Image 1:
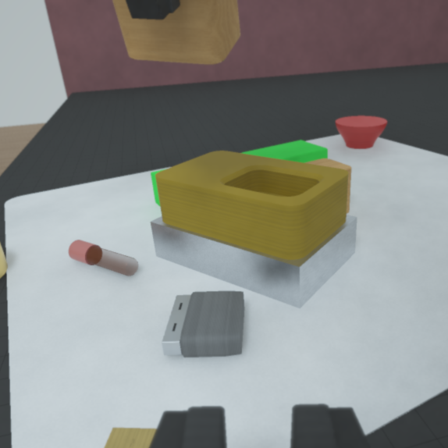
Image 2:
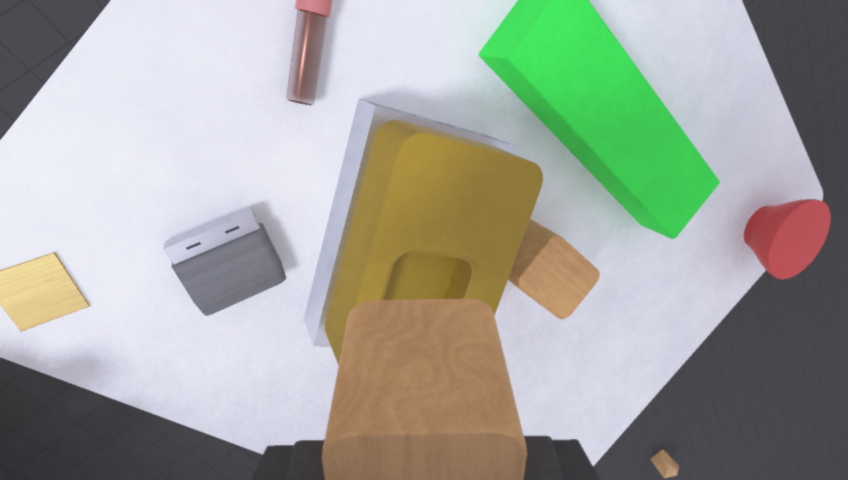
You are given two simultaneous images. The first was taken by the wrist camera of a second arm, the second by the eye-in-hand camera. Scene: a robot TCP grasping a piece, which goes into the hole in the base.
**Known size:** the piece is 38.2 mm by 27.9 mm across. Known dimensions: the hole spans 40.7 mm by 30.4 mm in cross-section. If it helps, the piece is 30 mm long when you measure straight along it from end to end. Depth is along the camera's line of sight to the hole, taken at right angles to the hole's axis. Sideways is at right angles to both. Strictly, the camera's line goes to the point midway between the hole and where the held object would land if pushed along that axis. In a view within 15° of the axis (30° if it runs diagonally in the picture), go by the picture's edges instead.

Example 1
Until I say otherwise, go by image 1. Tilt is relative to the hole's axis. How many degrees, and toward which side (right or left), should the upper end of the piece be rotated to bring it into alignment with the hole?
3° to the right
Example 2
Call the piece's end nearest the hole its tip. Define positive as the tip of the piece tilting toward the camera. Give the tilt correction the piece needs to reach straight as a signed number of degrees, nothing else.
21
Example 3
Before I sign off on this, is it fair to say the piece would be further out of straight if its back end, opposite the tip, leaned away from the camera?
No
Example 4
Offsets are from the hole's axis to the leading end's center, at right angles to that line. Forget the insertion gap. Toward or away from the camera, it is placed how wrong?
Too much toward the camera
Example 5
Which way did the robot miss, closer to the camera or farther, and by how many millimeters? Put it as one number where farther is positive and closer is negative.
-14.6 mm
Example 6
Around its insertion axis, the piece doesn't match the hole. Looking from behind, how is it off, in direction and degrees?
Counter-clockwise by 19°
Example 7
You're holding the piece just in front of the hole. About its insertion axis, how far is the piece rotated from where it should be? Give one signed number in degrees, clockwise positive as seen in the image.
-19°
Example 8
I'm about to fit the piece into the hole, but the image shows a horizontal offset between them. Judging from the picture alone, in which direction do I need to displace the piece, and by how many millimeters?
Right, 32.3 mm.
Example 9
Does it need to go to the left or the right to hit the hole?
right
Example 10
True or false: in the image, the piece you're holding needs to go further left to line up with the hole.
False
